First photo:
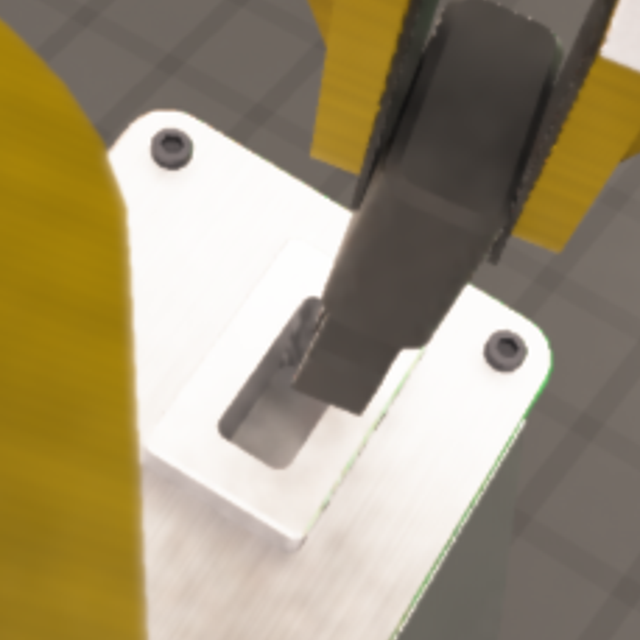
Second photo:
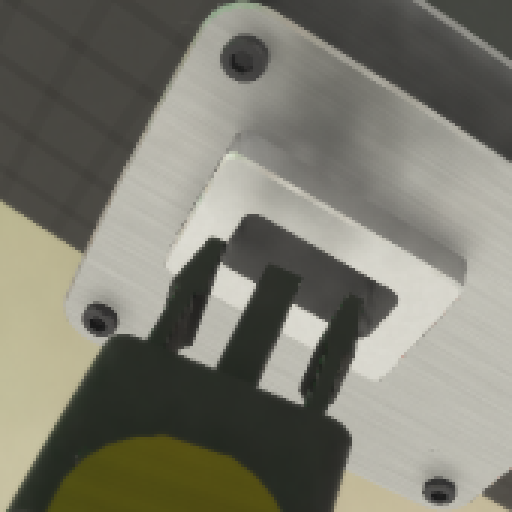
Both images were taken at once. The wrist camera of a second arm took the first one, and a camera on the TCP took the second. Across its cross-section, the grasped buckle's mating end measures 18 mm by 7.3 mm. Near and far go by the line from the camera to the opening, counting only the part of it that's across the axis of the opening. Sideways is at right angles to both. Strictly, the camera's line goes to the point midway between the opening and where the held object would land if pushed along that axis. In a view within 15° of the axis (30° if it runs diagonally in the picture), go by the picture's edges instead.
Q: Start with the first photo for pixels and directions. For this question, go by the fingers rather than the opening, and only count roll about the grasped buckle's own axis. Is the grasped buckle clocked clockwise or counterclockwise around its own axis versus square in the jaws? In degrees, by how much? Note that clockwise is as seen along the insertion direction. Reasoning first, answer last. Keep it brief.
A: Across its leading end, its midline runs from (316,320) to (385,349)
Square in the fingers, that would run from (316,319) to (385,350)
So it's rolled about 1° counterclockwise
Answer: 1° counterclockwise

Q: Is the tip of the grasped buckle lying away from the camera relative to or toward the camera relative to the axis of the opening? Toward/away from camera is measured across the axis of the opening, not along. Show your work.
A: The first photo: leading end at (351,334), opening at (296,380)
The second photo: leading end at (276,295), opening at (308,278)
Let g be the gap along the axis, d the offset away from the first photo's camera, and s the offset to the right in the first photo
s ≈ 3.4 mm
In the first photo it looks 5.9 mm out along the axis: 0.44 g + 0.9 d - 0.02 s = 5.9
In the second photo it looks 2.5 mm out along the axis: 0.65 g - 0.04 d - 0.76 s = 2.5
Solving: g = 8.0 mm, d = 2.7 mm
Answer: away

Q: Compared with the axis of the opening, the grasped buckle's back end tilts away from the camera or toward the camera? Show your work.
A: If it were straight, the grasped buckle would be seen about 28° from end-on
It's seen about 33° from end-on
Its back end leans 33 - 28 = 5° away from the camera, so its leading end points toward the camera
Answer: away

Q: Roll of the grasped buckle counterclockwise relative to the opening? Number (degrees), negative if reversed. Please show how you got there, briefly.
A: Across its leading end, its midline runs from (316,320) to (385,349)
Matched to the opening, that would run from (319,314) to (382,355)
So it's rolled about 12° counterclockwise
Answer: 12

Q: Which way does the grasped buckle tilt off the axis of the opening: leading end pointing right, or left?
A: left

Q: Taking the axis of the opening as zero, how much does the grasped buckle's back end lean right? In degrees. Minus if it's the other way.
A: 4
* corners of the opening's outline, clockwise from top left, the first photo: (308,289), (378,331), (283,475), (210,431)
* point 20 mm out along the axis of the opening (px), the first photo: (330,286)
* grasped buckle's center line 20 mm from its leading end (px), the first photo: (412,224)
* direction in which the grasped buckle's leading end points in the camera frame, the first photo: [-0.27, 0.41, 0.87]
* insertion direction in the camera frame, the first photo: [-0.19, 0.37, 0.91]
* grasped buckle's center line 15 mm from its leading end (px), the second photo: (229,395)
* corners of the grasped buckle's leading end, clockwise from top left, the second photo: (210,234), (365,299), (340,353), (192,292)
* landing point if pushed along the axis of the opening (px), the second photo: (294,246)
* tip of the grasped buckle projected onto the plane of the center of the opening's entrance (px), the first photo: (336,370)

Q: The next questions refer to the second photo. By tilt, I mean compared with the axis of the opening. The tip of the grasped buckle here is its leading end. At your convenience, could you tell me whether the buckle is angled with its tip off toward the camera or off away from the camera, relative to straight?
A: Away
